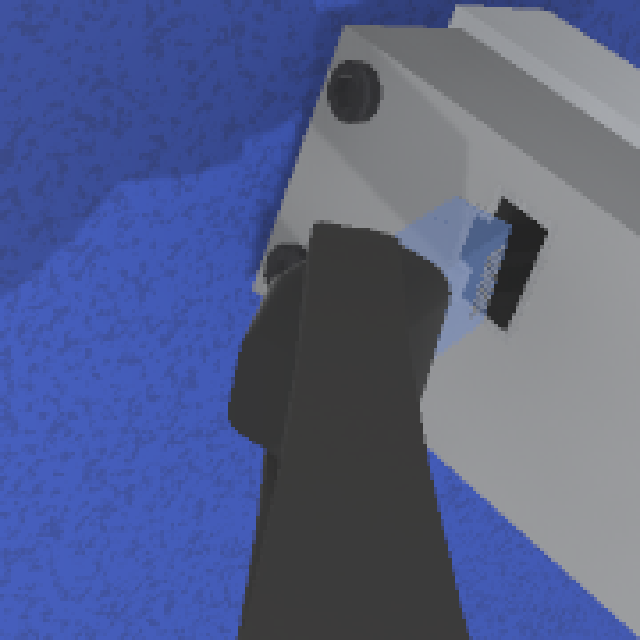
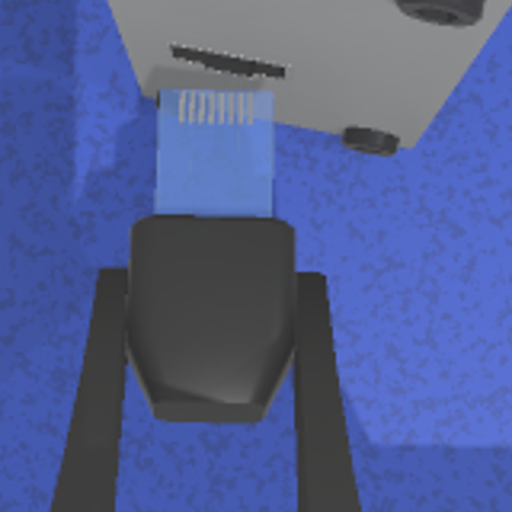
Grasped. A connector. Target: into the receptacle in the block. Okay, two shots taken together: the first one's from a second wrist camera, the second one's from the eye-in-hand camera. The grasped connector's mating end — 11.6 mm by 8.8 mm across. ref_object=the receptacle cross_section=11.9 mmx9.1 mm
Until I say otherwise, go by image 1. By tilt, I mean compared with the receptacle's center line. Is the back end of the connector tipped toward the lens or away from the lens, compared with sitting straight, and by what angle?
Toward the lens, 8°

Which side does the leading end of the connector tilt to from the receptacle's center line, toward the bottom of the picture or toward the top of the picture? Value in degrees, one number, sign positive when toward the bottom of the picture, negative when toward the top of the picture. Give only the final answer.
-18

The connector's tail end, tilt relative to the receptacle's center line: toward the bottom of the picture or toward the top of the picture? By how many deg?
18° down

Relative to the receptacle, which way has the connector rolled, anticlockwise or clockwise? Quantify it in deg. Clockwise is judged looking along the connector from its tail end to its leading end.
0°
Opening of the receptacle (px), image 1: [504, 264]
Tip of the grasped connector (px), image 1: [470, 258]
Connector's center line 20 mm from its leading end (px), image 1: [357, 337]
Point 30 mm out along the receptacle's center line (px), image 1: [279, 286]
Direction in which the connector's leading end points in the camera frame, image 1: [0.56, -0.36, 0.75]
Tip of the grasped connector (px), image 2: [216, 102]
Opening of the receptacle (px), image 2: [228, 62]
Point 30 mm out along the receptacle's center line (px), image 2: [170, 346]
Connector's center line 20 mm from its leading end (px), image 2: [212, 283]
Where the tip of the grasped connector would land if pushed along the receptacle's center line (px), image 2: [224, 63]
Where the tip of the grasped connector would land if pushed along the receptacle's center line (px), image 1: [499, 256]
